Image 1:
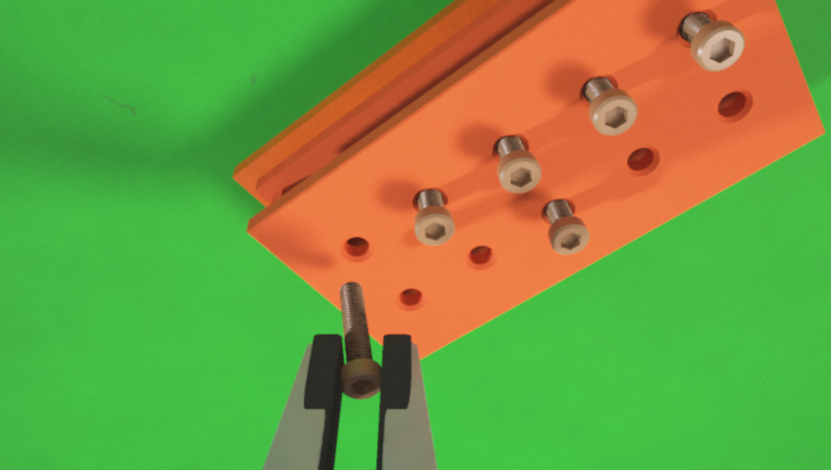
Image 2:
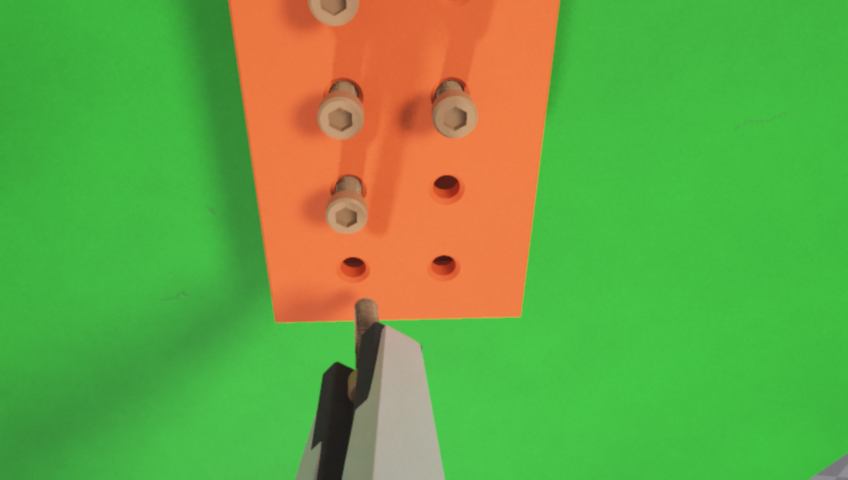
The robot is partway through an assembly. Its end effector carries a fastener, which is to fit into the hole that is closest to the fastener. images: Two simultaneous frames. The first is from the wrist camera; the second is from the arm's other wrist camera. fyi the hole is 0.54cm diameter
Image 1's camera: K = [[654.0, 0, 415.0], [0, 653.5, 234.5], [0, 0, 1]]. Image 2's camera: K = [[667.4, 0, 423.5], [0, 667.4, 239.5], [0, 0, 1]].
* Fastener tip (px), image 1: (351, 289)
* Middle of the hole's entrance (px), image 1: (356, 249)
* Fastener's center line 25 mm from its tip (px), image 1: (362, 384)
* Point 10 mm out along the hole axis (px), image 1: (357, 280)
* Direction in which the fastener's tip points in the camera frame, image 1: [-0.16, -0.61, 0.78]
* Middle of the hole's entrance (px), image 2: (353, 269)
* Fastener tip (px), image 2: (365, 306)
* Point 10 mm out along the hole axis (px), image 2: (351, 299)
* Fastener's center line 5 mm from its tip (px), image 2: (366, 321)
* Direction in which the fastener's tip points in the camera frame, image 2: [-0.11, -0.51, 0.86]
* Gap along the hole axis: 0.76 cm
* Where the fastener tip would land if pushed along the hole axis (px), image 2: (366, 284)
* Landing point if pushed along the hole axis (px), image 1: (351, 265)
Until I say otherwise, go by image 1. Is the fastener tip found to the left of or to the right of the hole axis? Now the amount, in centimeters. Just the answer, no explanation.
Left, 0.13 cm
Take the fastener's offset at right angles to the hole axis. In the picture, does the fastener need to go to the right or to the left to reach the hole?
It needs to go to the right.
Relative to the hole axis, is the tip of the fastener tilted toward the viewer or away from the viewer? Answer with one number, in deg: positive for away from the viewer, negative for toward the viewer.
-0.2
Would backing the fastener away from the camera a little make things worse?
Yes
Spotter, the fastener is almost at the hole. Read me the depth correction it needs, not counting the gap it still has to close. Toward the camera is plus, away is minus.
+4.6 mm
